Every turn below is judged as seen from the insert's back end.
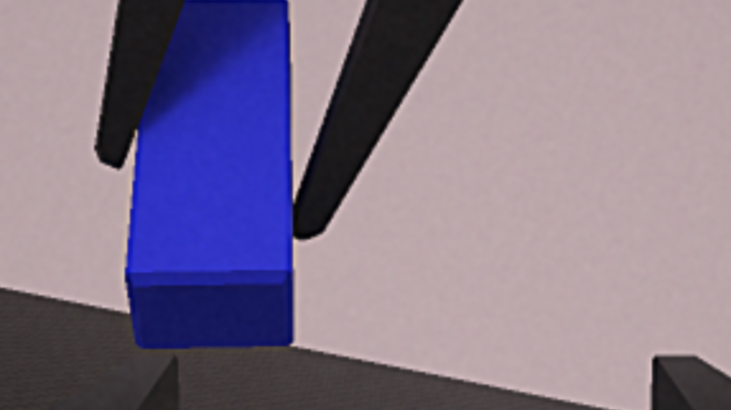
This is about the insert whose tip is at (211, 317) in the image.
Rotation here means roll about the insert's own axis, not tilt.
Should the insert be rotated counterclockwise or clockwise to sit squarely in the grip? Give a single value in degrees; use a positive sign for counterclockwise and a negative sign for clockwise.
23

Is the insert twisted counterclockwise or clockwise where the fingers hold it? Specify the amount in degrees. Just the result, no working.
Clockwise, 23°
